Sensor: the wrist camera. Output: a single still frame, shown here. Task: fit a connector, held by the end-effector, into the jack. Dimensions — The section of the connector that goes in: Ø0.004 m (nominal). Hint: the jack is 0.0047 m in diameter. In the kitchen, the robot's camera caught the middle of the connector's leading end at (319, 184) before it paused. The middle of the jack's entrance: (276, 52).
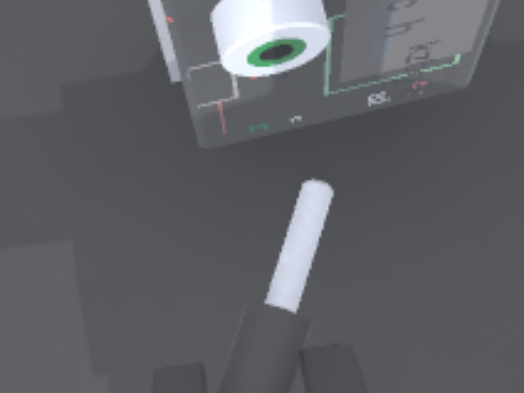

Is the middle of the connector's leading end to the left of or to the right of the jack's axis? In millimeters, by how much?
Right, 1.3 mm
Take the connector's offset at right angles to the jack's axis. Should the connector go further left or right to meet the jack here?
left
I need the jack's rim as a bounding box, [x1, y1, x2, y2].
[259, 44, 293, 60]
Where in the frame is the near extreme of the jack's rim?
(274, 45)
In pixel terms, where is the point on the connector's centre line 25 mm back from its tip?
(261, 366)
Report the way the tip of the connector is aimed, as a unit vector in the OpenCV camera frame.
[0.34, -0.92, 0.19]
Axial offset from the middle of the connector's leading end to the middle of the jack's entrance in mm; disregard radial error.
19.8 mm
